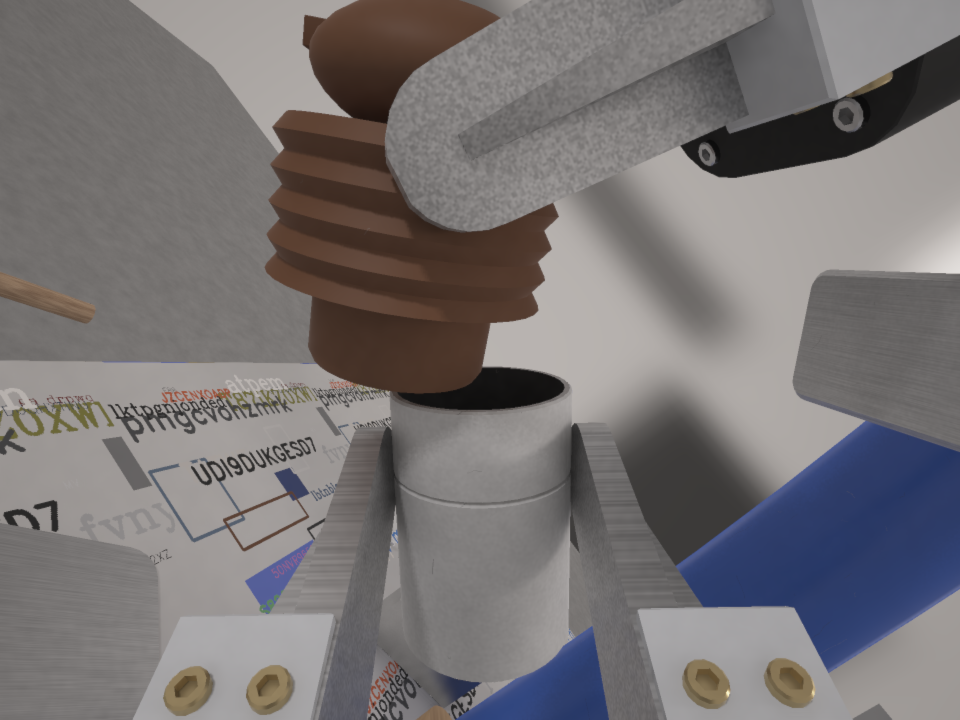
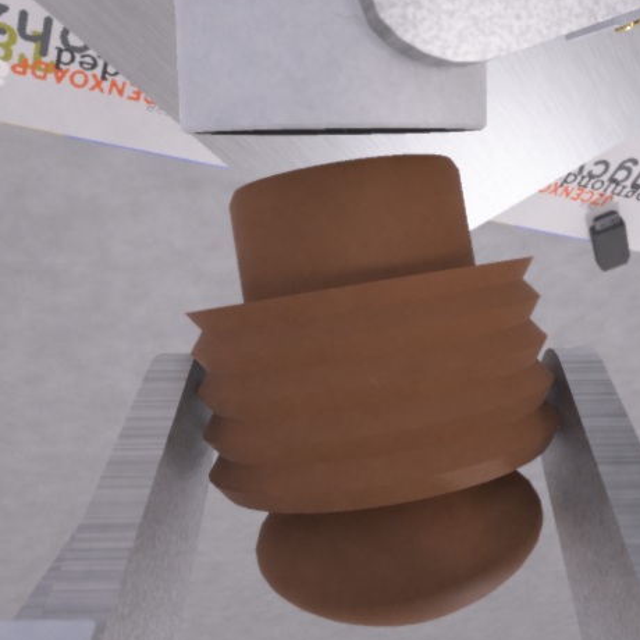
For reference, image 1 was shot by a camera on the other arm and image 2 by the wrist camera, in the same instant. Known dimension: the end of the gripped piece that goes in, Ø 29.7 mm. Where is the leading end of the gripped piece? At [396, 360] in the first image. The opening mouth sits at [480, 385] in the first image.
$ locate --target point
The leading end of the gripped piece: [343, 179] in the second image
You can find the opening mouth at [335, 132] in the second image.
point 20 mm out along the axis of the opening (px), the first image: [478, 273]
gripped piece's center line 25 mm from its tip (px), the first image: [416, 212]
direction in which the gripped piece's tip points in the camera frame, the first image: [-0.17, 0.93, 0.32]
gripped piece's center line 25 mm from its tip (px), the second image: [374, 372]
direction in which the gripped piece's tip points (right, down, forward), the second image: [-0.16, -0.99, 0.05]
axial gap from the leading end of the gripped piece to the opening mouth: 6 mm
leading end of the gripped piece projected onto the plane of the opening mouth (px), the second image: [342, 134]
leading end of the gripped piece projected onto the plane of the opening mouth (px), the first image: [398, 391]

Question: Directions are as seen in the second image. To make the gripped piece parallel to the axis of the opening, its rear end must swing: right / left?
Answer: left

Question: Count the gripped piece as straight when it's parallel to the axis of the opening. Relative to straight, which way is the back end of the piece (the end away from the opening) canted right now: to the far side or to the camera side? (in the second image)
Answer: Camera side

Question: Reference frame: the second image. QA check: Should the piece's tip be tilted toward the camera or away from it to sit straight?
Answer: The tip should be tilted 10.5° toward the camera.

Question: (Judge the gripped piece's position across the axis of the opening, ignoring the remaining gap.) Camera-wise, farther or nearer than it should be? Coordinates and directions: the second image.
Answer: Farther

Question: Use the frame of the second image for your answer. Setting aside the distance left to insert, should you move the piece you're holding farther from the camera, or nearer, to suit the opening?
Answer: Nearer

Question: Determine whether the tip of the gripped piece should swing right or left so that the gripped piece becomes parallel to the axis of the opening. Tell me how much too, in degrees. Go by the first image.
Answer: 10.9 degrees right

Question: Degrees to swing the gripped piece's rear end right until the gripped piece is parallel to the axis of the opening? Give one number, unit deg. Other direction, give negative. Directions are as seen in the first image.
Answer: -10.9
